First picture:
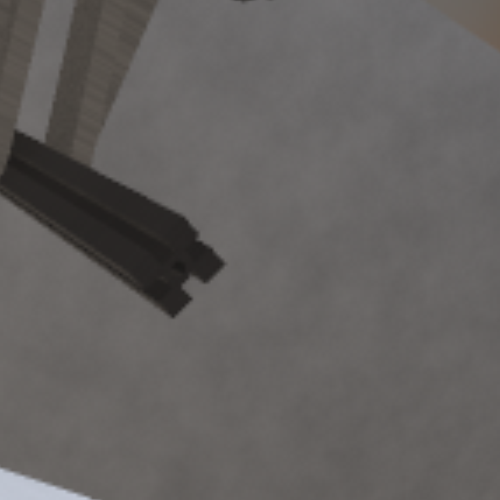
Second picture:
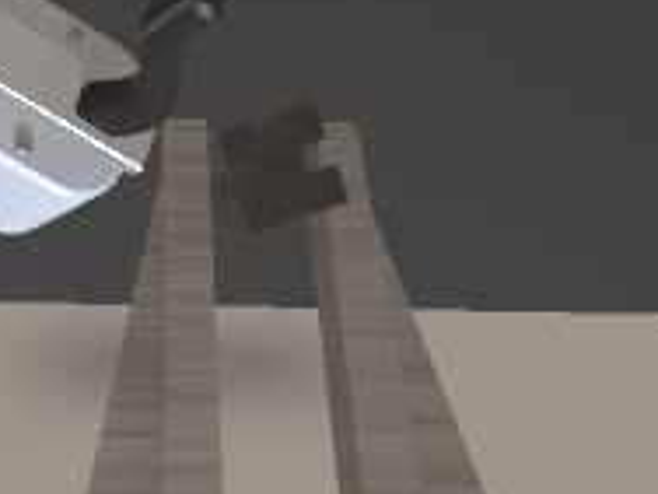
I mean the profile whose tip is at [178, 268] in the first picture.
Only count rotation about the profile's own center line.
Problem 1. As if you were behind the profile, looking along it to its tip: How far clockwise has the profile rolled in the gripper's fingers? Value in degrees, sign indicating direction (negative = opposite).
-19
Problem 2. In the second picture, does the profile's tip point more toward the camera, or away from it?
away
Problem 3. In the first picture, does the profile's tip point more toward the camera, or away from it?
toward
